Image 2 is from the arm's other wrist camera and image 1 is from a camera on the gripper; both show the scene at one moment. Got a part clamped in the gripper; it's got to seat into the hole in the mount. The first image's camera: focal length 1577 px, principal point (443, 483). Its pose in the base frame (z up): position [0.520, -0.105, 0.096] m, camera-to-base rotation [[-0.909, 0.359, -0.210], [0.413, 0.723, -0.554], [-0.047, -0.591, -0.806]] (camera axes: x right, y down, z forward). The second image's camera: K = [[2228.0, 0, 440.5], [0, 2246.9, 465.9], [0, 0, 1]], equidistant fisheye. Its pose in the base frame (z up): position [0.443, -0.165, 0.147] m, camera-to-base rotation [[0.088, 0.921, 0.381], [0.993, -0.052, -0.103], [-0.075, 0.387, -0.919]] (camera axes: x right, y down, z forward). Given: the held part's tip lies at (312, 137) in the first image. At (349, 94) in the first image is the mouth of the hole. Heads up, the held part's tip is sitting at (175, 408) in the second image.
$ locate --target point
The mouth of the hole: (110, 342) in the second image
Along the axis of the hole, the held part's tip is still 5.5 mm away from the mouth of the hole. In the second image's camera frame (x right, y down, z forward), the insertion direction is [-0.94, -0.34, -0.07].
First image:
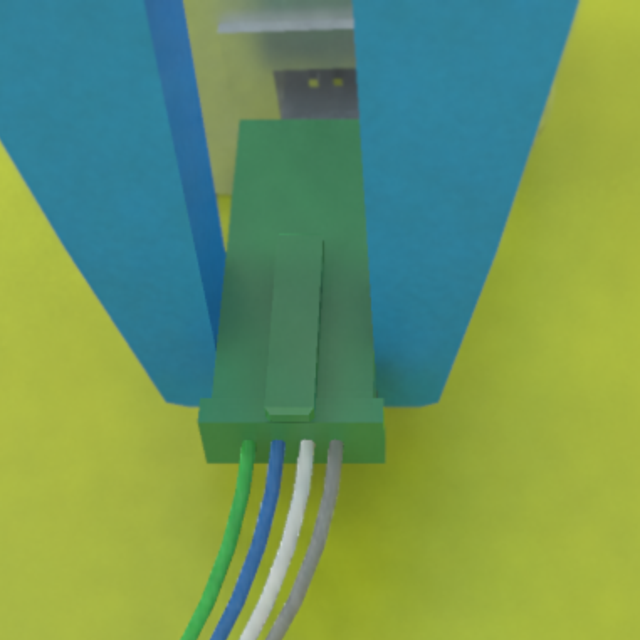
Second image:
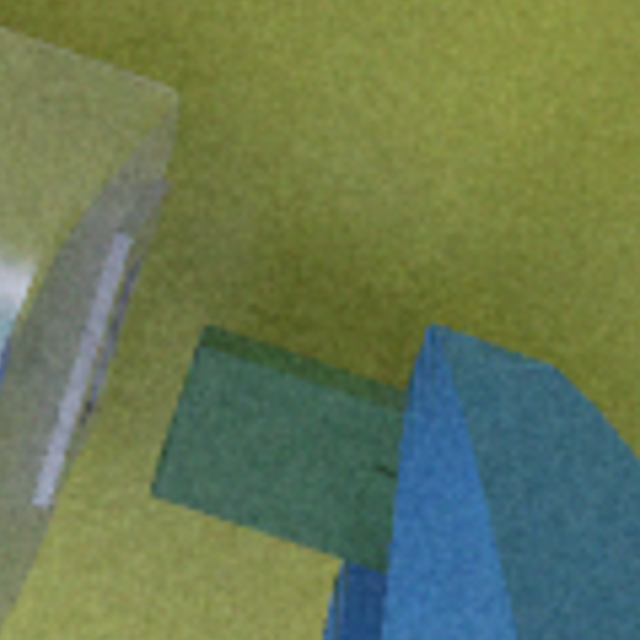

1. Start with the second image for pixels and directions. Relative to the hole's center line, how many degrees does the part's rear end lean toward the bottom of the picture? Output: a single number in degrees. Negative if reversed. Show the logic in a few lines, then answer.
Tip at (175, 408)
10 mm back along its center line: (319, 456)
If it were straight, that would be at (318, 460)
The difference has a component of 3.8 px toward the top of the picture
At about 15.23 px/mm, that's 3.8 / 15.23 = 0.2 mm
Its rear end leans asin(0.2 / 10) = 1° that way, so its tip points toward the bottom of the picture
Answer: -1
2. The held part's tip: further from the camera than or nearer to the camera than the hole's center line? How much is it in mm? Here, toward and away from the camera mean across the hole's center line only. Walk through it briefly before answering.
The second image: tip at (175, 408), hole at (110, 342)
The first image: tip at (312, 137), hole at (349, 94)
Let g be the gap along the axis, d the offset away from the second image's camera, and s the offset downward in the second image
s ≈ 2.6 mm
In the second image it looks 5.6 mm out along the axis: 1.0 g + 0.09 d = 5.6
In the first image it looks 3.5 mm out along the axis: 0.64 g + 0.74 d - 0.2 s = 3.5
Solving: g = 5.5 mm, d = 0.6 mm
Answer: 0.6 mm further
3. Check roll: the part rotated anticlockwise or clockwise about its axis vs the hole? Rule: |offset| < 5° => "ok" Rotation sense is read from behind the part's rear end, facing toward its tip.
ok
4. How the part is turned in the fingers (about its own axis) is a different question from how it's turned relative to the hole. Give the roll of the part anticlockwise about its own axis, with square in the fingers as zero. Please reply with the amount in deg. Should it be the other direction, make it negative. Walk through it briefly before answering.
Across its tip, its midline runs from (152, 481) to (200, 333)
Square in the fingers, that would run from (152, 481) to (200, 333)
So it's rolled about 0°
Answer: 0
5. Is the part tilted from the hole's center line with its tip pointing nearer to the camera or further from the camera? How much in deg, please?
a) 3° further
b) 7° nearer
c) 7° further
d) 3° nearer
d
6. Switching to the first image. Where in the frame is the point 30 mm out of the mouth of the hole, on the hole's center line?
(331, 378)
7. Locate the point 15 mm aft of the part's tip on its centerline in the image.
(303, 283)
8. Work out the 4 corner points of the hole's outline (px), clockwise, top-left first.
(272, 70), (420, 65), (423, 117), (281, 121)
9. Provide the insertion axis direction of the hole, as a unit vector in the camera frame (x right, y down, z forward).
[0.01, -0.81, 0.59]
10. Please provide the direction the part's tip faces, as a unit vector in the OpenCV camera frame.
[0.00, -0.84, 0.55]
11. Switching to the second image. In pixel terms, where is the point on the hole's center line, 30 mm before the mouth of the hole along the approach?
(537, 498)
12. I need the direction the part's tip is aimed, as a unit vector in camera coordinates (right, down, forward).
[-0.94, -0.31, -0.11]
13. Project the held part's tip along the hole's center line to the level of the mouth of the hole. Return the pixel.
(97, 379)
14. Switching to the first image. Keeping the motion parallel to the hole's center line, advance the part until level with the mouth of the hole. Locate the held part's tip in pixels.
(316, 91)
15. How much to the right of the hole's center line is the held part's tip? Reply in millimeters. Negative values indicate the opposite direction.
-2.7
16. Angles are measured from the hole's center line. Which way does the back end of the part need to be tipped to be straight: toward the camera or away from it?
The back end needs to be tipped toward the camera.
